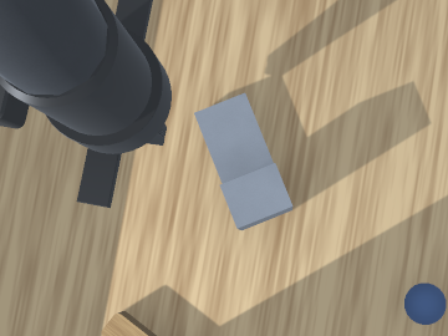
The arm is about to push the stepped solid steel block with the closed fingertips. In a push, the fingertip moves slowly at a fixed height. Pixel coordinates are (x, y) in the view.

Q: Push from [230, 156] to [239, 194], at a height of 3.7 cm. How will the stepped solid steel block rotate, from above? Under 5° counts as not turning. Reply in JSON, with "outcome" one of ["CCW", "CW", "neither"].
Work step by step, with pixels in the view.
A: In the view, it goes mostly down.
The center of mass is at [249, 178].
The push's line passes left of the center of mass.
Pushing down, left of the center of mass, turns it counterclockwise.
Answer: {"outcome": "CCW"}
